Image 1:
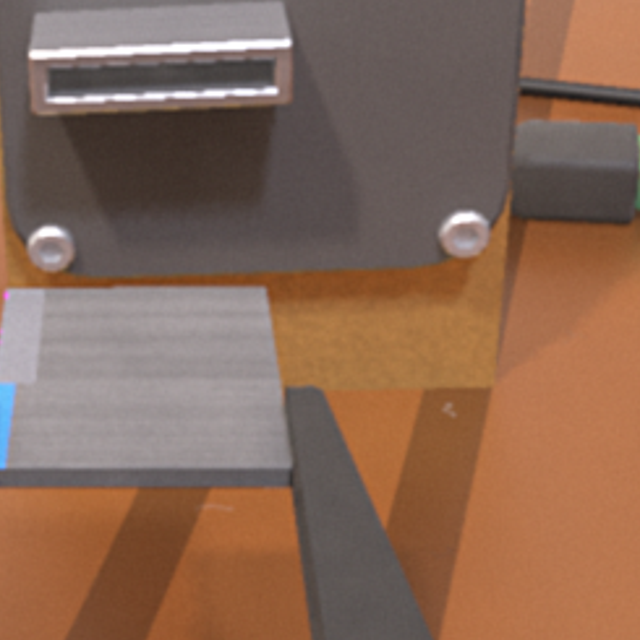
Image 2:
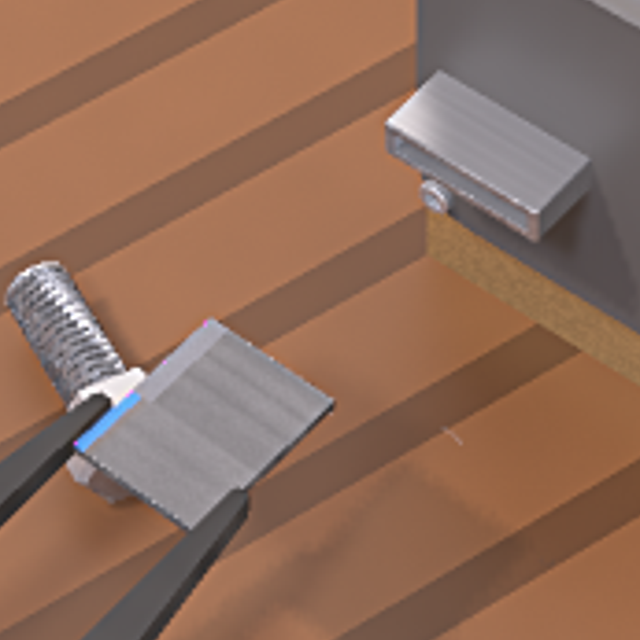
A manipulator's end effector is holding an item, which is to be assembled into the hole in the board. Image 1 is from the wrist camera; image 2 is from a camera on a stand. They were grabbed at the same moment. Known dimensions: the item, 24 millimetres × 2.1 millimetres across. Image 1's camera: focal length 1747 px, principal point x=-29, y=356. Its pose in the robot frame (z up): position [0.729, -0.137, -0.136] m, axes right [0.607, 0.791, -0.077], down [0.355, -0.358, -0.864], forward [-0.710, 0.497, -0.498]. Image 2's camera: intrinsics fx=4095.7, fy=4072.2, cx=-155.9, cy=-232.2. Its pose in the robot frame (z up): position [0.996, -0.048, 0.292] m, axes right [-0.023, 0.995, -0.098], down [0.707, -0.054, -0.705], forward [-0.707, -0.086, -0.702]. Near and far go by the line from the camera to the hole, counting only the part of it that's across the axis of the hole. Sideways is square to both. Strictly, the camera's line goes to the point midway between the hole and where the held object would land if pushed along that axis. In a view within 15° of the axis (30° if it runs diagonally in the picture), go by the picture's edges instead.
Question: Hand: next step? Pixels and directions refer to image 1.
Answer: Swing the item's tail end 2° to the far side, pivoting on its leading end. Shift the item 3 mm right and 5 mm to the near side. Then guide it straight in.
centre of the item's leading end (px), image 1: x=135, y=297
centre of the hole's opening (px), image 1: x=160, y=79
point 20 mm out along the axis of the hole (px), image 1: x=163, y=150
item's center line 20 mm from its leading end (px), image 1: x=135, y=401
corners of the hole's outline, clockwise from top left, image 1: x=45, y=68, x=276, y=58, x=276, y=90, x=47, y=100
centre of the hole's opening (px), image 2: x=459, y=182
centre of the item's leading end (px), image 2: x=272, y=362
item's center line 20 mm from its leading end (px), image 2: x=187, y=442
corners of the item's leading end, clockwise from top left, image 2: x=211, y=316, x=335, y=399, x=334, y=408, x=211, y=325
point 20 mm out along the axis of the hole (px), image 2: x=378, y=261
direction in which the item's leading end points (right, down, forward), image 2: [0.69, -0.53, 0.50]
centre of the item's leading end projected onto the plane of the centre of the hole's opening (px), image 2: x=443, y=193
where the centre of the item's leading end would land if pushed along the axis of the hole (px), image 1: x=134, y=123
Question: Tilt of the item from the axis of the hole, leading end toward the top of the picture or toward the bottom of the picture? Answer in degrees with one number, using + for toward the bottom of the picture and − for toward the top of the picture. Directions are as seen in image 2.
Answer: 1
